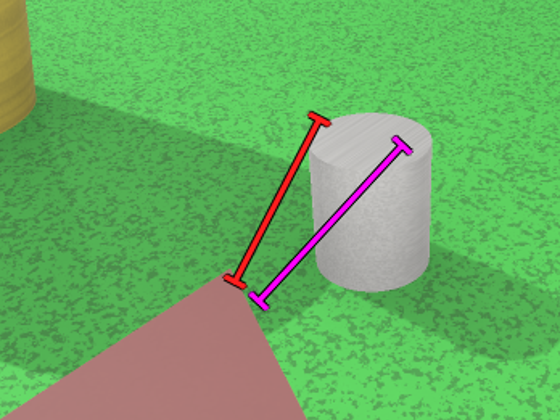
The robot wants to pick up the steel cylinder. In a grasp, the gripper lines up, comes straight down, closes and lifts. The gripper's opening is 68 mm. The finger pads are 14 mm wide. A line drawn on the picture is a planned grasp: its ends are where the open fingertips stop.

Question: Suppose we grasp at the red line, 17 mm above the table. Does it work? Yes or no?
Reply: No
